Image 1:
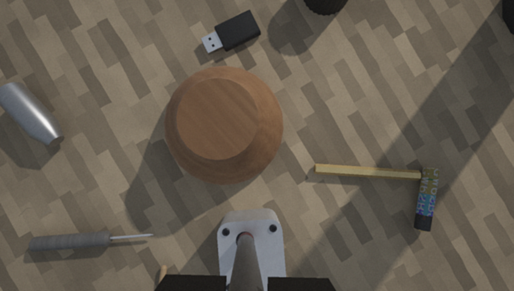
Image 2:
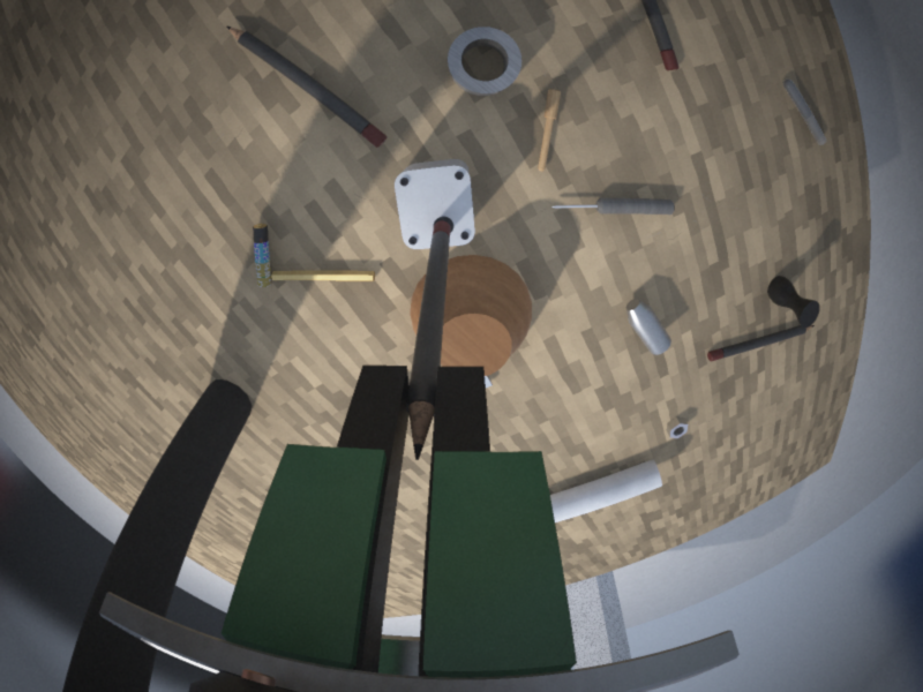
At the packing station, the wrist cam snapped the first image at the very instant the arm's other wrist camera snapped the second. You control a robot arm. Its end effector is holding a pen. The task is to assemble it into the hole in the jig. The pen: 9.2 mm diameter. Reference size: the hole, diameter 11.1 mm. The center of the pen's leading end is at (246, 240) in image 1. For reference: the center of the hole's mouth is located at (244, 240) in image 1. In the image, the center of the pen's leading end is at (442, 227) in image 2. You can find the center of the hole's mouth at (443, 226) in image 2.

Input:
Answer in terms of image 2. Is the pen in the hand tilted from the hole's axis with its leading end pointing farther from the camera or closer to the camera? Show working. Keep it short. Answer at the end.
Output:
If it were straight, the pen would be seen about 16° from end-on
It's seen about 26° from end-on
Its rear end leans 26 - 16 = 10° farther from the camera, so its leading end points closer to the camera
Final answer: Closer

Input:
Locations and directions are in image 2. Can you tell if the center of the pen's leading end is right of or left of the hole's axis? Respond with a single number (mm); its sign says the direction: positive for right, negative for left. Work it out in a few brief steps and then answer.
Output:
Leading end at (442, 227), hole at (443, 226)
Gap along the axis ≈ 0.7 mm
Pushed straight in, it lands at (442, 227)
Its miss has a component of 1.1 px left
Scale that way ≈ 1.86 px/mm
Offset = 1.1 / 1.86 = 0.6 mm
Final answer: -0.6

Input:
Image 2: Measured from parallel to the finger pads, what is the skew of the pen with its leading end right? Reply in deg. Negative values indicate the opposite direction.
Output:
+1

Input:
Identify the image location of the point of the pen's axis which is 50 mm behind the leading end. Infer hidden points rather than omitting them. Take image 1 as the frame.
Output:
(246, 255)

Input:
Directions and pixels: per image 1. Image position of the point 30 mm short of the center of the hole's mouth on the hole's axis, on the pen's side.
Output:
(243, 259)

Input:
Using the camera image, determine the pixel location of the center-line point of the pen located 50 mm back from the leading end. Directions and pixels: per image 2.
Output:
(436, 277)

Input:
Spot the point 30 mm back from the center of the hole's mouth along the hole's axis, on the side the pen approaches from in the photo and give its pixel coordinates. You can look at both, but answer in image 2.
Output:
(440, 243)

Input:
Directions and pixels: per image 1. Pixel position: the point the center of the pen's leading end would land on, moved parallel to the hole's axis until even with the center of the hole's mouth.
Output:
(246, 239)

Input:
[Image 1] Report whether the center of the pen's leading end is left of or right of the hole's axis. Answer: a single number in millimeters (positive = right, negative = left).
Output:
+0.7

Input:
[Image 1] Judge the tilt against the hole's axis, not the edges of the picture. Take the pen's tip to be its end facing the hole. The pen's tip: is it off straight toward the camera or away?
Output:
Away, by 9°.

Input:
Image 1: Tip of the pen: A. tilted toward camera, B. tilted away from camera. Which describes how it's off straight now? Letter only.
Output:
B
